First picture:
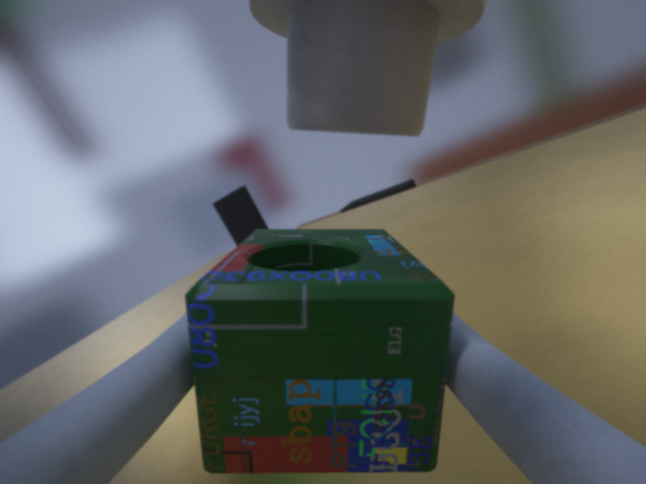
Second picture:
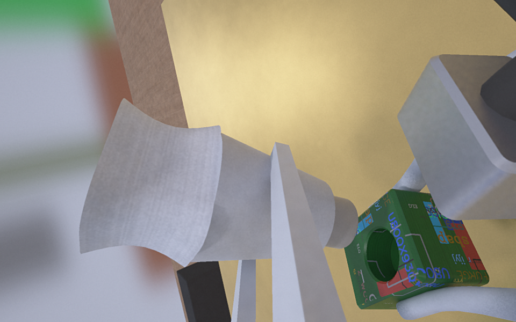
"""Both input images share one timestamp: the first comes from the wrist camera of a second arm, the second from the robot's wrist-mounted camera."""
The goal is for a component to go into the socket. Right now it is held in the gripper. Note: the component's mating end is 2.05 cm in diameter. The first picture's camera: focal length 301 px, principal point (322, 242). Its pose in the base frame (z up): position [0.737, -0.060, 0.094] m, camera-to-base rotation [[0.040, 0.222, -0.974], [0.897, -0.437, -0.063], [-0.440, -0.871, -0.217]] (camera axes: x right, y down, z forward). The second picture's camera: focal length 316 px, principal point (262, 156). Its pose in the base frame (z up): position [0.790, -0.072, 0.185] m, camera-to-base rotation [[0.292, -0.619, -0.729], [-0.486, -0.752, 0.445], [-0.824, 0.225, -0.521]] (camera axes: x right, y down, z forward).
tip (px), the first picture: (353, 132)
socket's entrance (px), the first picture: (304, 252)
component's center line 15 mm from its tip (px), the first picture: (362, 16)
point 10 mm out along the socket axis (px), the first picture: (304, 202)
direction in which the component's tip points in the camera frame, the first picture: [-0.05, 0.94, 0.34]
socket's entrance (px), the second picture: (380, 254)
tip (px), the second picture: (342, 223)
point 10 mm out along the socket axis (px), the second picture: (360, 253)
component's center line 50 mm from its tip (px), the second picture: (226, 199)
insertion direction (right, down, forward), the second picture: [0.95, 0.13, 0.27]
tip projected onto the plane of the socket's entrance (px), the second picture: (387, 227)
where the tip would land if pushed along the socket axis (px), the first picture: (350, 267)
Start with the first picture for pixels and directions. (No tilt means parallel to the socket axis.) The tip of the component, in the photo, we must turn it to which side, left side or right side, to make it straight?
right
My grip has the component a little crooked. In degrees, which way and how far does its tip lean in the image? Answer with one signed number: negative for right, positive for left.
3°
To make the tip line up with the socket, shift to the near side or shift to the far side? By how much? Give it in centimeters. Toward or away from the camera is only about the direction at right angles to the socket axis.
far side, 0.96 cm
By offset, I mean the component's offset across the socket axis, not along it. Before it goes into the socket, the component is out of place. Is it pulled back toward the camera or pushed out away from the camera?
Pulled back
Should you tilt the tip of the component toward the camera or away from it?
toward
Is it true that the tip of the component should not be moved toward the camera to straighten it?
No
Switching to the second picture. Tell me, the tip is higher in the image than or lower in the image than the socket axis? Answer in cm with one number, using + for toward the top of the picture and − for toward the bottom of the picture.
1.16
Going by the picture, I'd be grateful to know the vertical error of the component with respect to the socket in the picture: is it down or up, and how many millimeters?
Up, 11.6 mm
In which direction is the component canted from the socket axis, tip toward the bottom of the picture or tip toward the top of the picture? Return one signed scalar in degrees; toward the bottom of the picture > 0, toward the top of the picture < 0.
6
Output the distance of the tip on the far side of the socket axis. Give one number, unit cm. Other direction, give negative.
-0.53
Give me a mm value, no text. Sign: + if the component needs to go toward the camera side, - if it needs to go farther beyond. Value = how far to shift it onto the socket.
-5.3
